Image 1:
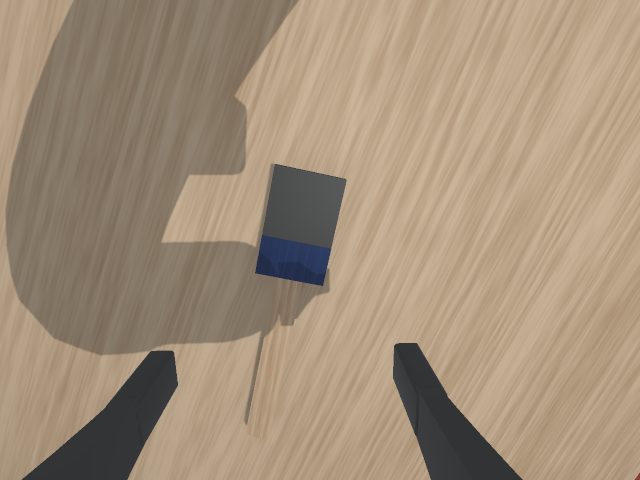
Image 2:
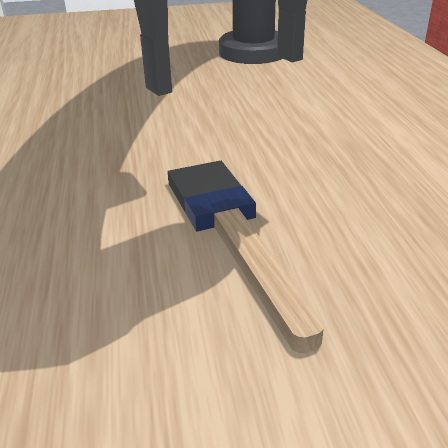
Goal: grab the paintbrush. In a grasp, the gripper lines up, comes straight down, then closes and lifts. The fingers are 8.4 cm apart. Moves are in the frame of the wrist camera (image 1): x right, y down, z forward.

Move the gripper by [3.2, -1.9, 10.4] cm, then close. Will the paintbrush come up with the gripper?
No
